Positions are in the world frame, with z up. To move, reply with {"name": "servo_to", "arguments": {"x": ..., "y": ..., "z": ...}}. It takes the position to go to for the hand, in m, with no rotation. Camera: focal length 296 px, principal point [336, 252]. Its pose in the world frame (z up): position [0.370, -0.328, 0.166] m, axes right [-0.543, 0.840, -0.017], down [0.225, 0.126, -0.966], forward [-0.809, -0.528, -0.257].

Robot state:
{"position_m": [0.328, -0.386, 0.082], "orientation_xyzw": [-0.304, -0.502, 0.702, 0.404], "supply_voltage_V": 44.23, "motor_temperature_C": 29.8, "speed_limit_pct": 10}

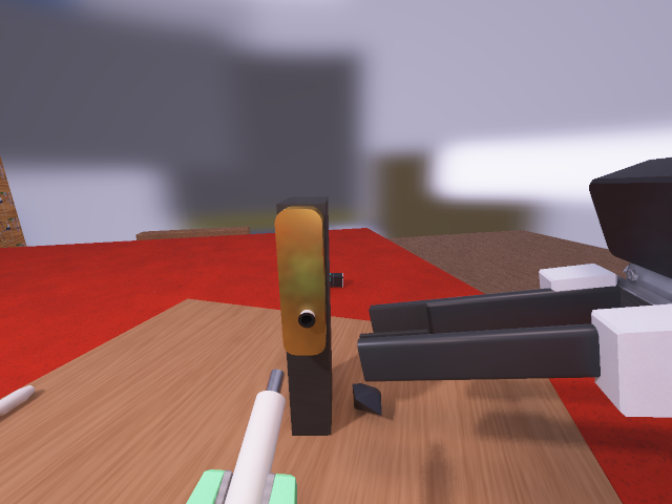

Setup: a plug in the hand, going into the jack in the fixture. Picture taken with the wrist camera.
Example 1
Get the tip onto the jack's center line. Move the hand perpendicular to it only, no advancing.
{"name": "servo_to", "arguments": {"x": 0.324, "y": -0.380, "z": 0.082}}
